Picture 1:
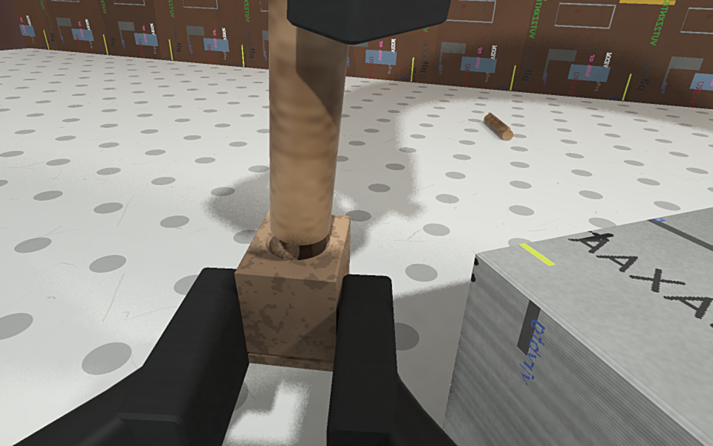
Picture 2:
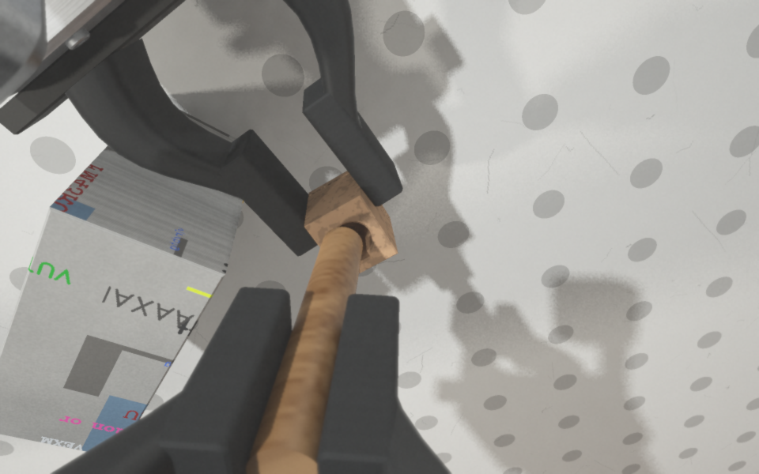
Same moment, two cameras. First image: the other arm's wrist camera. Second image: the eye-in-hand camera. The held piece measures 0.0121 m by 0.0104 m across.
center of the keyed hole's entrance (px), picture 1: (298, 240)
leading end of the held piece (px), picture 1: (300, 225)
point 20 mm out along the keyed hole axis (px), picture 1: (291, 139)
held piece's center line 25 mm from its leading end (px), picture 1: (307, 84)
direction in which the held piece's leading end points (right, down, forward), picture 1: [-0.12, 0.78, 0.61]
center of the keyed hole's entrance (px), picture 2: (352, 240)
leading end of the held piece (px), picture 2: (342, 244)
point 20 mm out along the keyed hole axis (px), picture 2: (354, 282)
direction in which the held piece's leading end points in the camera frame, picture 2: [0.05, -0.46, 0.88]
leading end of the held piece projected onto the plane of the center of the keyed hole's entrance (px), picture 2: (342, 235)
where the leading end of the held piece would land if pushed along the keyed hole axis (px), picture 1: (301, 250)

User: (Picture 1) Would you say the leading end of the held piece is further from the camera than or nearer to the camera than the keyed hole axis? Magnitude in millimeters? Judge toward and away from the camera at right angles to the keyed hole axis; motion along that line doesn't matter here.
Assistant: nearer, 3.2 mm

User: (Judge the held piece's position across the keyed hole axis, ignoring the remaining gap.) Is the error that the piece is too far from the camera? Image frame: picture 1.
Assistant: No

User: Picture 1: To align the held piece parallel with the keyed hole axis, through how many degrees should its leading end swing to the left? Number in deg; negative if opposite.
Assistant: -5

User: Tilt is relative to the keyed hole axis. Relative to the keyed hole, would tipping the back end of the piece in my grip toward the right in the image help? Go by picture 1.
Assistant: No

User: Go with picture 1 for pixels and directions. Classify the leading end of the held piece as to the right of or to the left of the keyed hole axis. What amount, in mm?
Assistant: right, 0.6 mm

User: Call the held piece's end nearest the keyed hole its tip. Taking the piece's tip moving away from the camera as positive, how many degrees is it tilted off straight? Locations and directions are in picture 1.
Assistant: 6°

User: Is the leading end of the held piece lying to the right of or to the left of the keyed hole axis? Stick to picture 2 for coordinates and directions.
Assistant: left
